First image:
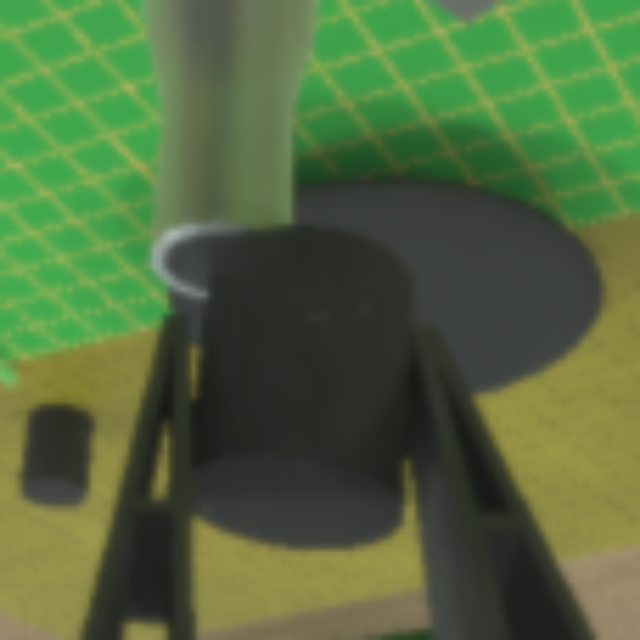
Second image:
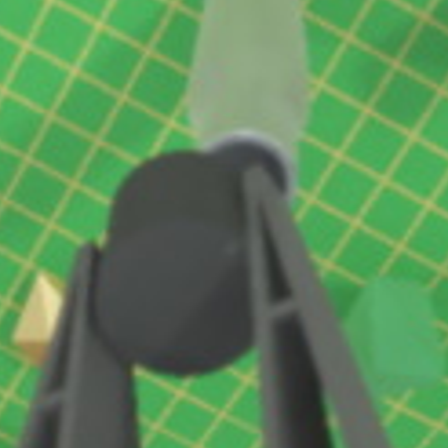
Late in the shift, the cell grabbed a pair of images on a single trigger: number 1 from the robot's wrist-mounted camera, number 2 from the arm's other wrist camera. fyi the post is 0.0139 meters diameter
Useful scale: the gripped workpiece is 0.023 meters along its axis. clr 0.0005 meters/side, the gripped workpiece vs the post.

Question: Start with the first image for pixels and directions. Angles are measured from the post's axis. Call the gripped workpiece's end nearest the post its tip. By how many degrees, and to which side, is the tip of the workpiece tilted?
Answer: 4.4° to the right
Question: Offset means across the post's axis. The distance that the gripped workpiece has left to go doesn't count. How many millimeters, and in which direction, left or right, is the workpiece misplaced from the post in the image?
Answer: 9 mm, right
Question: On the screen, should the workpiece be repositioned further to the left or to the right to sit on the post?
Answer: It should be repositioned further to the left.
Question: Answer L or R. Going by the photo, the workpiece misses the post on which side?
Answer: R
